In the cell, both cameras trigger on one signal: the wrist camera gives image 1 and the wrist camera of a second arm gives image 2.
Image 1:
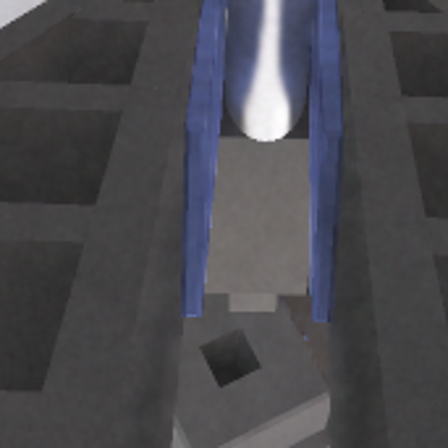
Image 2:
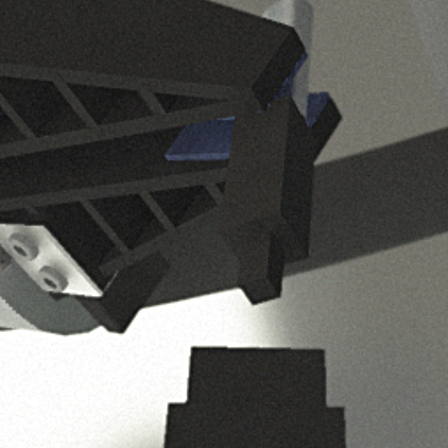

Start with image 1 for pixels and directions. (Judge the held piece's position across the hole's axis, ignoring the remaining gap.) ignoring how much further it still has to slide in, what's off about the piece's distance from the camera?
it's too far
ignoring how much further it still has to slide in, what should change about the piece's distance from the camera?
make it closer
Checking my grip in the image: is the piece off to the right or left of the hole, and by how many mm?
Right, 1 mm
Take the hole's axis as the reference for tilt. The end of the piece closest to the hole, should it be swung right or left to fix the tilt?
It should be swung left.
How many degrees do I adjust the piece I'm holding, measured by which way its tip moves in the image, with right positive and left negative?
-3°
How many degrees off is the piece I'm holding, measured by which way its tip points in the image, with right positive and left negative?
3°
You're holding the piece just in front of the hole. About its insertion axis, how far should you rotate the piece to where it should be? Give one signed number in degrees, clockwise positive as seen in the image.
-28°
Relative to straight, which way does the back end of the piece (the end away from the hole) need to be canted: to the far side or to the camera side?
Camera side
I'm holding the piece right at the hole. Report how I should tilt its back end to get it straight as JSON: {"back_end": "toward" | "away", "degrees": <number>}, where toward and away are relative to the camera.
{"back_end": "toward", "degrees": 2}
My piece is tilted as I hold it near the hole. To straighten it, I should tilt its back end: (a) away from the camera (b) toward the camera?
b
